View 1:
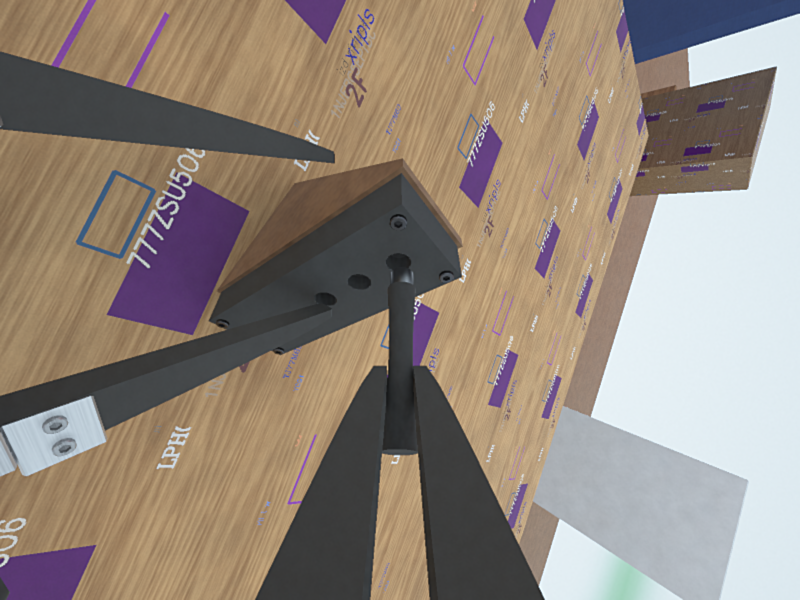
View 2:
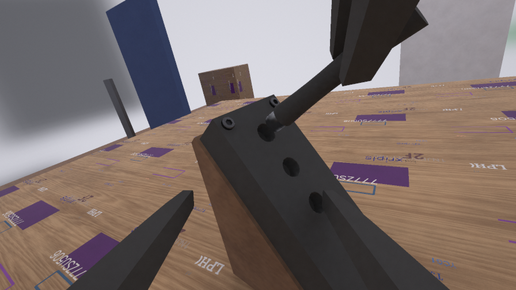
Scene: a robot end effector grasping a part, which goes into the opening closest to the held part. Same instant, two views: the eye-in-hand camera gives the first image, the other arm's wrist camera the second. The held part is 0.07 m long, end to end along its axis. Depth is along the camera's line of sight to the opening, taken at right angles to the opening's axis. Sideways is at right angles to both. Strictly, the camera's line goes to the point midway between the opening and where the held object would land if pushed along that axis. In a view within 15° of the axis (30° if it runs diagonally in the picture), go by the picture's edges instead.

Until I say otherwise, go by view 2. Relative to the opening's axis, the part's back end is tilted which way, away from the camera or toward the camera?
Away
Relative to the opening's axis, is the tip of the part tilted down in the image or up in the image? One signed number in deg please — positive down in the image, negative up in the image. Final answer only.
-3.4
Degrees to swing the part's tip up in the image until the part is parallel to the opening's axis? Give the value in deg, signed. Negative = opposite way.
-3.4
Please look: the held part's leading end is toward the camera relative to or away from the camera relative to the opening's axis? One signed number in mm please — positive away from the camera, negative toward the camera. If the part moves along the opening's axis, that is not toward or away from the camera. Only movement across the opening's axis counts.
+1
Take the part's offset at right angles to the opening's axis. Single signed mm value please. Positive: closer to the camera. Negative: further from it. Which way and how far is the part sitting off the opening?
-1
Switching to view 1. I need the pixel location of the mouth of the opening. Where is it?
(398, 262)
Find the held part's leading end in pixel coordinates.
(402, 273)
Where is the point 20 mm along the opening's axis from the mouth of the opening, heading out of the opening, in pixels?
(398, 298)
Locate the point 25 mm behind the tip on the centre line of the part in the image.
(401, 324)
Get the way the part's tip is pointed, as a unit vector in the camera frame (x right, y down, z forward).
[0.02, -0.83, 0.56]
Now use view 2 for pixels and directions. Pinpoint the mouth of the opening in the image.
(266, 132)
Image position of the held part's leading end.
(272, 123)
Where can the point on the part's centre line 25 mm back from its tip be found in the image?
(306, 96)
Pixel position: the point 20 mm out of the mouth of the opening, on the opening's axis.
(288, 112)
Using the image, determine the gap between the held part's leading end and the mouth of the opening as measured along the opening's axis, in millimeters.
7 mm
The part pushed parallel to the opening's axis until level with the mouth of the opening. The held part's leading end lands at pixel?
(266, 130)
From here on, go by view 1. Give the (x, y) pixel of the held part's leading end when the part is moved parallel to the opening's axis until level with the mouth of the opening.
(401, 262)
